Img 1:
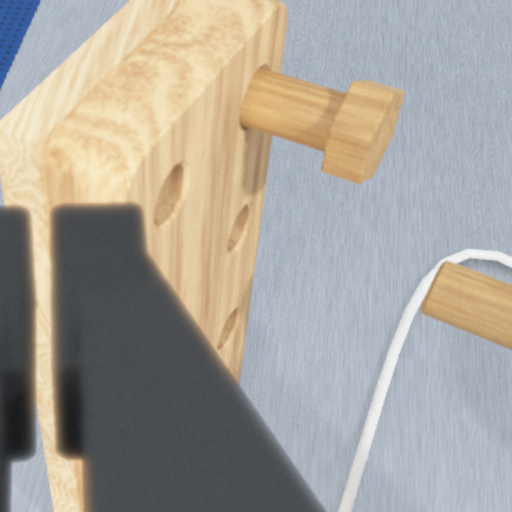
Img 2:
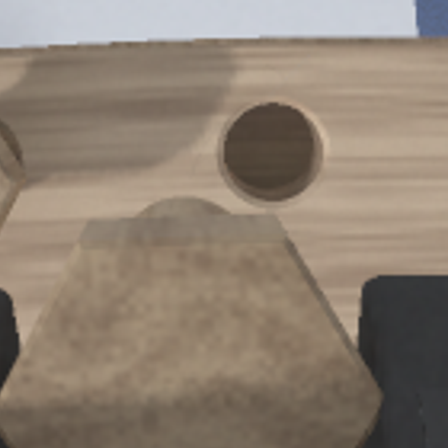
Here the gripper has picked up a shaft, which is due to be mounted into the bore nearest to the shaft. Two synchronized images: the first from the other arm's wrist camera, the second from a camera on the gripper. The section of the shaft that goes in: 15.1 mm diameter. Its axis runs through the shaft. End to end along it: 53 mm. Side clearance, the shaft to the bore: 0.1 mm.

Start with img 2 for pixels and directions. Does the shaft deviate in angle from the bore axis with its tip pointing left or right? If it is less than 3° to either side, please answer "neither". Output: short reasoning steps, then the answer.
Tip at (184, 265)
50 mm back along its center line: (187, 397)
If it were straight, that would be at (170, 394)
The difference has a component of 17.5 px right
At about 14.97 px/mm, that's 17.5 / 14.97 = 1.2 mm
Its back end leans asin(1.2 / 50) = 1° that way, so its tip points left
Answer: neither

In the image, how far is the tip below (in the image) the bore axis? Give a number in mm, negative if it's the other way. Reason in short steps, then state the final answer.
Tip at (184, 265), bore at (273, 152)
Gap along the axis ≈ 57.3 mm
Pushed straight in, it lands at (191, 201)
Its miss has a component of 48.3 px down in the image
Scale that way ≈ 6.45 px/mm
Offset = 48.3 / 6.45 = 7.5 mm
Answer: 7.5
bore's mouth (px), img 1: (240, 229)
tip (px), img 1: (431, 285)
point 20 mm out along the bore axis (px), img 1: (302, 253)
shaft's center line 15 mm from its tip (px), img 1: (489, 308)
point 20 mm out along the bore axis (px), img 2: (281, 164)
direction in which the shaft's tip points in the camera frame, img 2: [-0.04, -0.32, 0.95]
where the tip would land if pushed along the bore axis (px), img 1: (232, 212)
